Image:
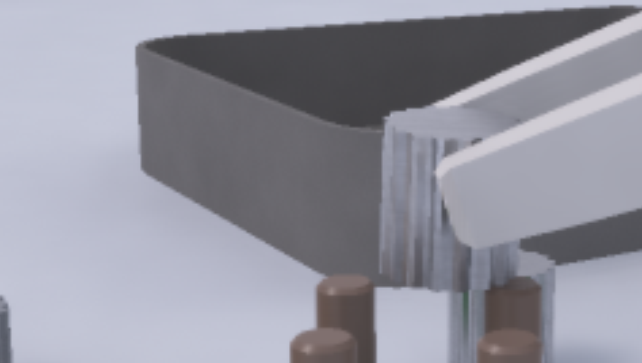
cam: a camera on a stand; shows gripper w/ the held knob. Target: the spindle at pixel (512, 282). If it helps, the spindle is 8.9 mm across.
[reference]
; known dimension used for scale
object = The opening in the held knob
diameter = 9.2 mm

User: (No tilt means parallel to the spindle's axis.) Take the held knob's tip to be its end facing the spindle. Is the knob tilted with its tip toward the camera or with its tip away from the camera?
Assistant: It's tilted 2° with its tip away from the camera.

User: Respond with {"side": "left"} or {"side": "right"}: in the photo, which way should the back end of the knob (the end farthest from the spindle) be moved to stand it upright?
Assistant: {"side": "left"}

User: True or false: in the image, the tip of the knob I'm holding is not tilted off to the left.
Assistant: False

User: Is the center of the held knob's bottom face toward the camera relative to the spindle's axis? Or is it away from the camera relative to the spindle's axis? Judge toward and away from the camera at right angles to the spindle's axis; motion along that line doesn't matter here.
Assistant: Away

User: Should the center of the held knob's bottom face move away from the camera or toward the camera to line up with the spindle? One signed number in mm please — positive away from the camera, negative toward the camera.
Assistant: -5
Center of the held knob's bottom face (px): (449, 268)
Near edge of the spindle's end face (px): (513, 290)
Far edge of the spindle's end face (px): (512, 275)
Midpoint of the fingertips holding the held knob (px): (431, 182)
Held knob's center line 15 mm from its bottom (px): (452, 175)

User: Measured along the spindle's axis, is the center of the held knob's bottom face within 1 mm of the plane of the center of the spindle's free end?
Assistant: Yes
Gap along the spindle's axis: 1 mm
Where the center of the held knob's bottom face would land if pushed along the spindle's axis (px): (449, 273)
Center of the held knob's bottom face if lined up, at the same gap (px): (512, 278)
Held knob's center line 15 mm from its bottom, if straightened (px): (449, 174)
